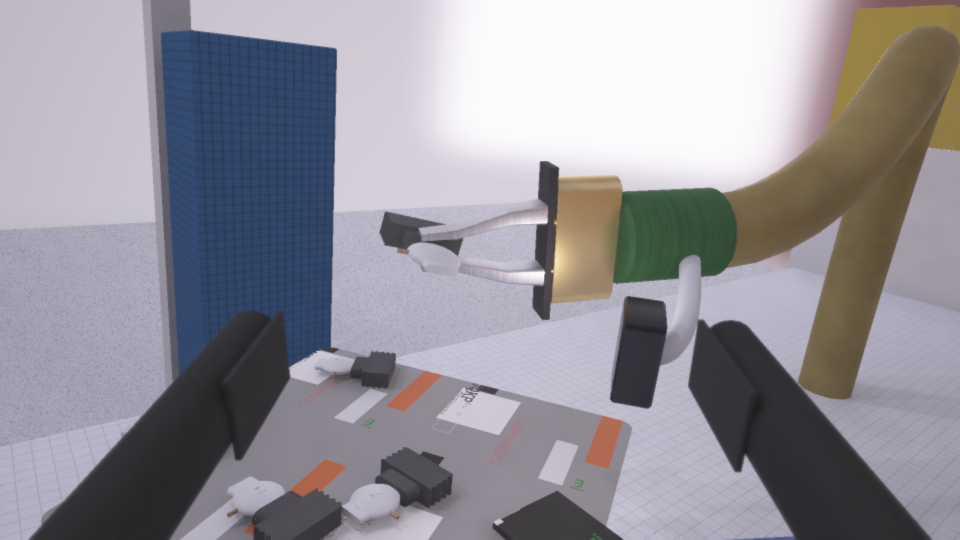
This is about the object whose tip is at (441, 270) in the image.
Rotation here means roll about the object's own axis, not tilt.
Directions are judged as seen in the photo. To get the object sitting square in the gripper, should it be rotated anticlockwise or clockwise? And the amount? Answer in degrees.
anticlockwise, 16°
